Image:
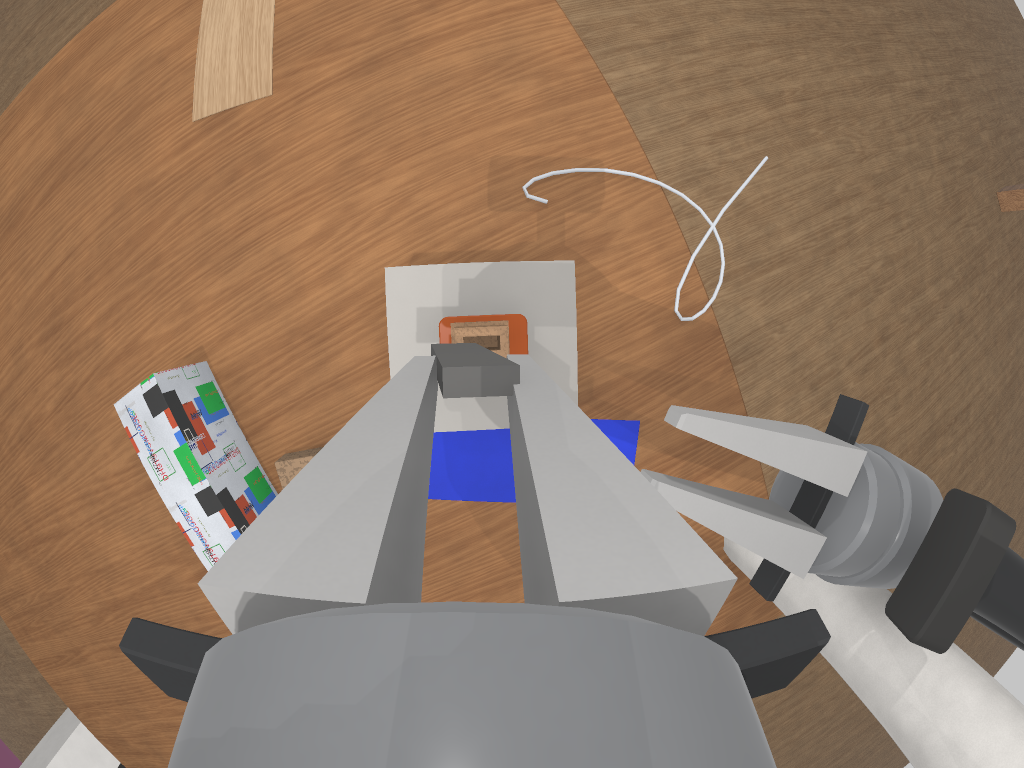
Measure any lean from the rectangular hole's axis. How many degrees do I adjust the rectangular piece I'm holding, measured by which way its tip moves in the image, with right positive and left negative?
6°
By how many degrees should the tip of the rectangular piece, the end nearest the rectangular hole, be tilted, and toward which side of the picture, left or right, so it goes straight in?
6° to the right
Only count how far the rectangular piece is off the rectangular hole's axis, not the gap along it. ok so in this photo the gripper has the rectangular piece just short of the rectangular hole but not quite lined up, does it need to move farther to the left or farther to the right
farther to the right
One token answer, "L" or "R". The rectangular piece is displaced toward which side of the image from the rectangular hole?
L
